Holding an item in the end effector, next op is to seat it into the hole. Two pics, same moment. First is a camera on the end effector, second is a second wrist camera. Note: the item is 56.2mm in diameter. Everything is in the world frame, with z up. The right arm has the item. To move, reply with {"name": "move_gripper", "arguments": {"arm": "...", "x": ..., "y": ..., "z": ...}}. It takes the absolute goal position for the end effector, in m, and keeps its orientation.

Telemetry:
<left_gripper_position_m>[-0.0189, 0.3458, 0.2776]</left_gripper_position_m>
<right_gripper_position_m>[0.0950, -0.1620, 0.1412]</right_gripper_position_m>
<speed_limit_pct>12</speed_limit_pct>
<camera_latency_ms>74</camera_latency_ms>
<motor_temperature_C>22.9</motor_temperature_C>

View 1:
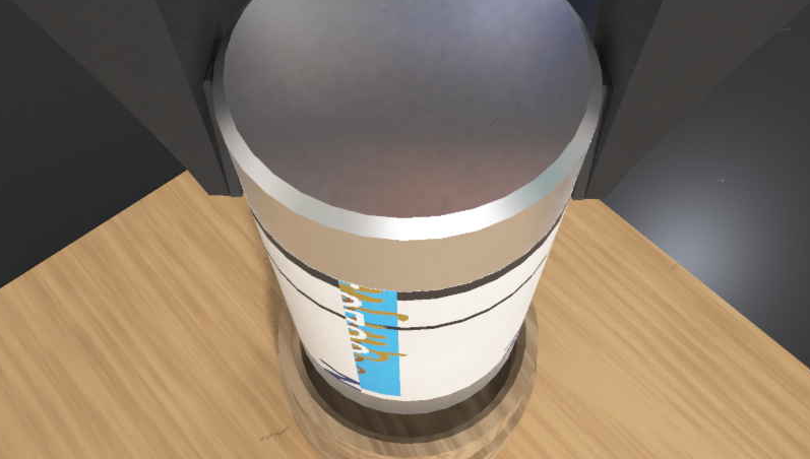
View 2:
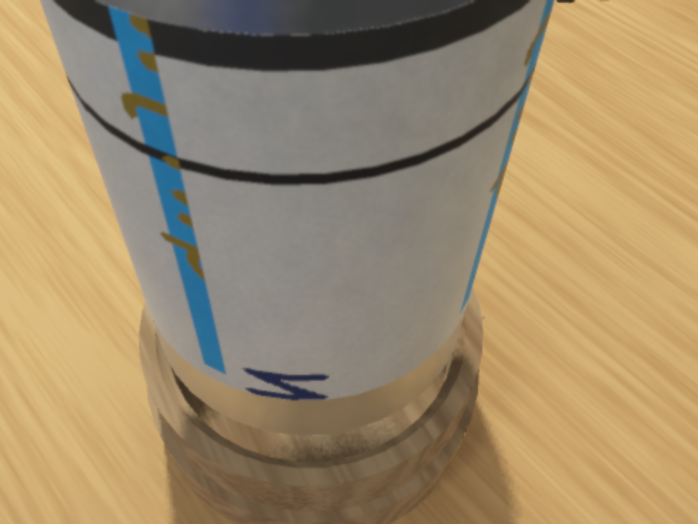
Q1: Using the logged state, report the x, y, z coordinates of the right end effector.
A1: [0.0950, -0.1620, 0.1412]
